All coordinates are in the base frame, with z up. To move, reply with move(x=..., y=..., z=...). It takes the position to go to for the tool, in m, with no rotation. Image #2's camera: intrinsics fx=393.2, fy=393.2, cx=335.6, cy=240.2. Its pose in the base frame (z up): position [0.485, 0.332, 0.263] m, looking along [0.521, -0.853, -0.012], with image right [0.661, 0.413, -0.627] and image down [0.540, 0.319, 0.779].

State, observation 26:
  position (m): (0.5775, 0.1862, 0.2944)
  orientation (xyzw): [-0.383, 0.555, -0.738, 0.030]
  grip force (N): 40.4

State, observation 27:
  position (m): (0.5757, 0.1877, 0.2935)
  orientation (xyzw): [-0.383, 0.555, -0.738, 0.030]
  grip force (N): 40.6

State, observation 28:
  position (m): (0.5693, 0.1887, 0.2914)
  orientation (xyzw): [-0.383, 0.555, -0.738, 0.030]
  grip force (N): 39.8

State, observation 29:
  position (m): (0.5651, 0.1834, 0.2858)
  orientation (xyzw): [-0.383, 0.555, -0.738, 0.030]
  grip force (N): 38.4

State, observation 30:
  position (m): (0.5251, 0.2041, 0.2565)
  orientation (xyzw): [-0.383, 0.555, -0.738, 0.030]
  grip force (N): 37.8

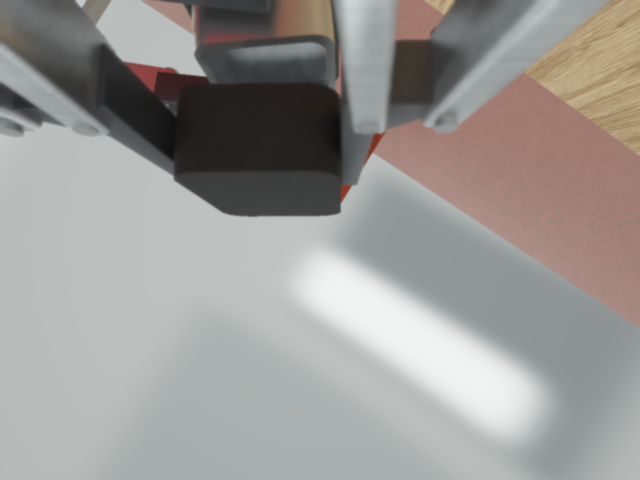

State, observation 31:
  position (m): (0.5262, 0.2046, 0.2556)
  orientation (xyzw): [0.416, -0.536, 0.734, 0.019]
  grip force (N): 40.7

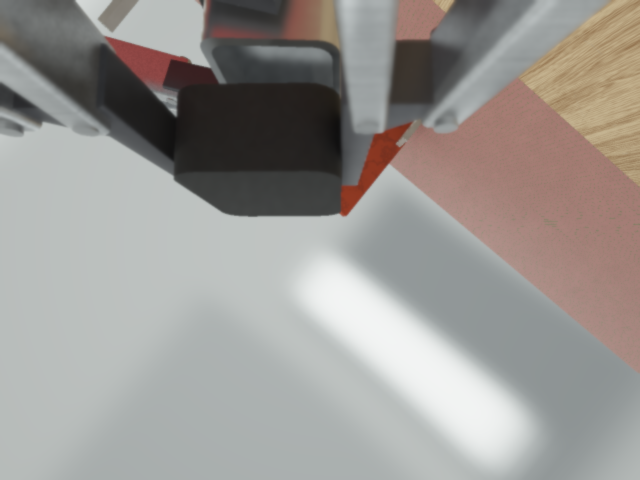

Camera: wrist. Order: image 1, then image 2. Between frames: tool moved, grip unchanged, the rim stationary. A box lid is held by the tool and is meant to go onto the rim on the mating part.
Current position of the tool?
(0.5262, 0.2046, 0.2556)
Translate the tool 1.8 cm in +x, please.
move(x=0.5442, y=0.2046, z=0.2556)
